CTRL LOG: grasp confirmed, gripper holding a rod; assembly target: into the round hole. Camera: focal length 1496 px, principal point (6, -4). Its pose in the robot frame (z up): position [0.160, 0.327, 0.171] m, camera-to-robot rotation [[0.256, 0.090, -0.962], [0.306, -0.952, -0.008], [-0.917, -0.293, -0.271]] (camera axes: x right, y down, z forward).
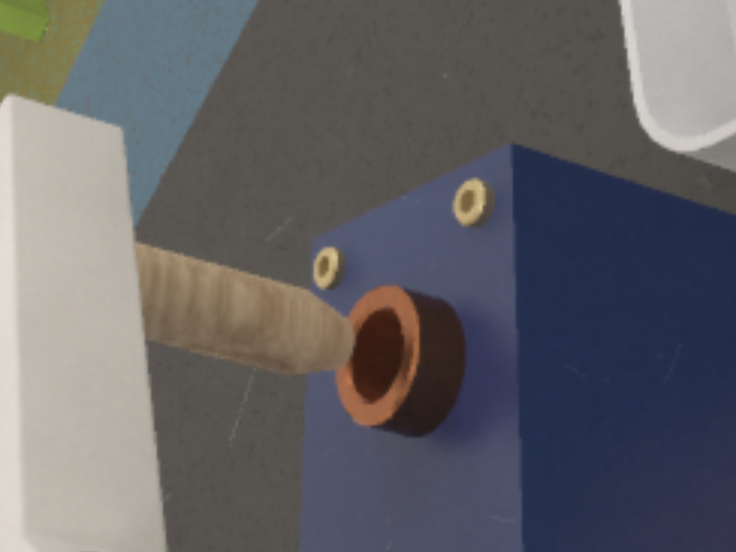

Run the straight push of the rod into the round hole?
Yes. It's lined up and straight, so slide it straight in.

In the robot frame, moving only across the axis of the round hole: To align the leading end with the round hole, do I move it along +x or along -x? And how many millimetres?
0 mm

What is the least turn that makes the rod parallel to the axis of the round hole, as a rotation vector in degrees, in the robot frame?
[0, 0, 0]

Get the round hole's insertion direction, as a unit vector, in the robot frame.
[0.00, 0.00, -1.00]
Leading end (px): (339, 343)
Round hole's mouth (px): (373, 353)
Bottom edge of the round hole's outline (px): (363, 399)
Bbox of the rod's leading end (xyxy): [325, 318, 354, 369]
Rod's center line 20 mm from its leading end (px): (174, 299)
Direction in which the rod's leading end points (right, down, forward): [0.92, 0.29, 0.27]
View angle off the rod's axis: 59 degrees
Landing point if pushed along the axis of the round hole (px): (374, 353)
